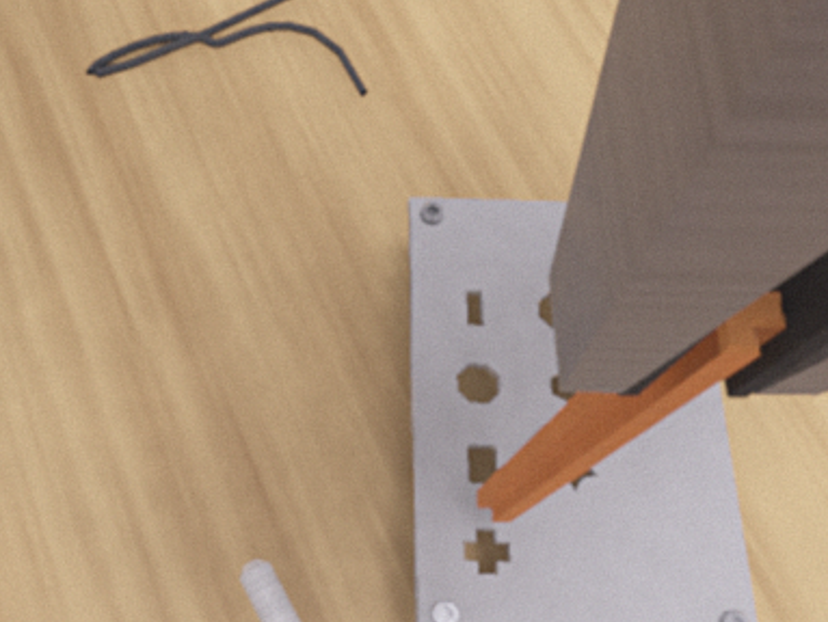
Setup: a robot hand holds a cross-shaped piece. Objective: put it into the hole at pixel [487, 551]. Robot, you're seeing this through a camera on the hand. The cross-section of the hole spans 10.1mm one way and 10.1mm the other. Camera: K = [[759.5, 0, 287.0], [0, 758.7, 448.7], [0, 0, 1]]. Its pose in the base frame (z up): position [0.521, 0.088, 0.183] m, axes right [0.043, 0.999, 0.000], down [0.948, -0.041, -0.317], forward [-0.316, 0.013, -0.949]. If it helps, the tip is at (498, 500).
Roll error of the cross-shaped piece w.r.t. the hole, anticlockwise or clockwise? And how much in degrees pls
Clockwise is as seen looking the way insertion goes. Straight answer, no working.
1 degree anticlockwise

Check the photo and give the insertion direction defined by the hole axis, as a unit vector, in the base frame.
[0.00, 0.00, -1.00]

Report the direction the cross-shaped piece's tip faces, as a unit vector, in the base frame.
[-0.04, 0.01, -1.00]

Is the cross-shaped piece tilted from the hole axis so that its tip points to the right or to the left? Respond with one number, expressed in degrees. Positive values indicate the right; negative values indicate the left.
1

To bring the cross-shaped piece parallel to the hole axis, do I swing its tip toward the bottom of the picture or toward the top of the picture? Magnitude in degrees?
2 degrees down

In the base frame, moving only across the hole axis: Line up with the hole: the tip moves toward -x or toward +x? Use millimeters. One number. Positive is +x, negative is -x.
8.4

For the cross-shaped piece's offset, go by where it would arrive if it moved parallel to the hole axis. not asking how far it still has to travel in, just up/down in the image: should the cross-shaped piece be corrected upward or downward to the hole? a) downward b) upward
a

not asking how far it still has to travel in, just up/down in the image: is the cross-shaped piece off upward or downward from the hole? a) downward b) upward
b
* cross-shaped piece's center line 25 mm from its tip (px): (536, 470)
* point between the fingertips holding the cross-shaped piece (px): (671, 341)
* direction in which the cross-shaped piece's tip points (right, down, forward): [0.01, 0.28, 0.96]
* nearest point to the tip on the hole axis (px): (499, 541)
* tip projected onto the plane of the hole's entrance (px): (486, 513)
